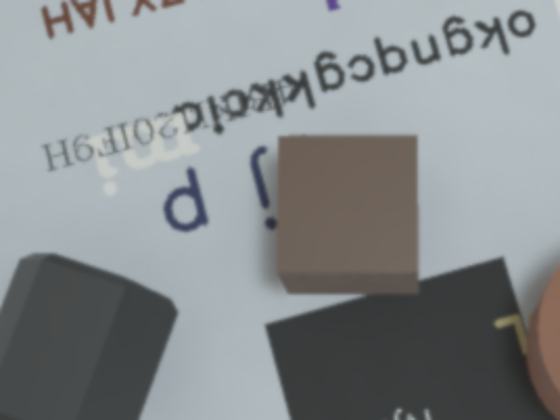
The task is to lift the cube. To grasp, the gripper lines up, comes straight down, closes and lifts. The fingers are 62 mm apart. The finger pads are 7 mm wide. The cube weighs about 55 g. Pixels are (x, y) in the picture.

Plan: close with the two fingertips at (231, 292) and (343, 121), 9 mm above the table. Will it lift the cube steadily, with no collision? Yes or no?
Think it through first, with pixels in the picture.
Way in: clear.
The fingers overlap it by 31 mm from their tips.
They meet a corner or a slope.
That's too steep for friction to hold.
Answer: No
